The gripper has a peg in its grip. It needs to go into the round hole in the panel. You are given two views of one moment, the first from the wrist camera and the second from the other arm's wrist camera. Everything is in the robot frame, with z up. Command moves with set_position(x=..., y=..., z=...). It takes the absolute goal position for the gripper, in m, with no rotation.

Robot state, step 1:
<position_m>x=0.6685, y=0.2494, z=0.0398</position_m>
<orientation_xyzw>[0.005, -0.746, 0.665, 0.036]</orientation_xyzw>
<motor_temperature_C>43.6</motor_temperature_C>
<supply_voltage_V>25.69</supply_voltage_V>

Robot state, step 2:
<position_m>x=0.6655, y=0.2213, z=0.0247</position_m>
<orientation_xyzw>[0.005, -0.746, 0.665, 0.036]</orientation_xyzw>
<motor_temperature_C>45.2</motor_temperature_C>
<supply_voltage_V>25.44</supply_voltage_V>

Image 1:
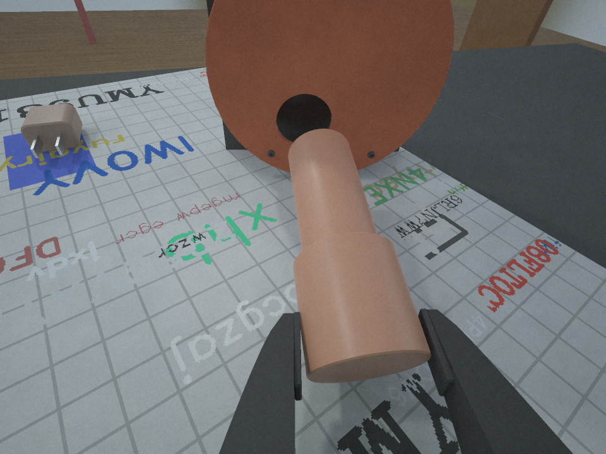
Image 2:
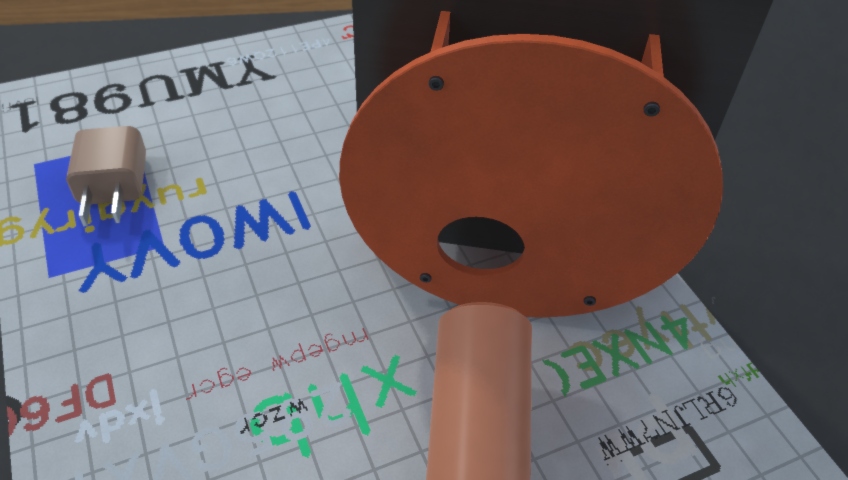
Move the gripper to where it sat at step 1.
set_position(x=0.6685, y=0.2494, z=0.0398)
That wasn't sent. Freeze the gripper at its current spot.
set_position(x=0.6655, y=0.2213, z=0.0247)
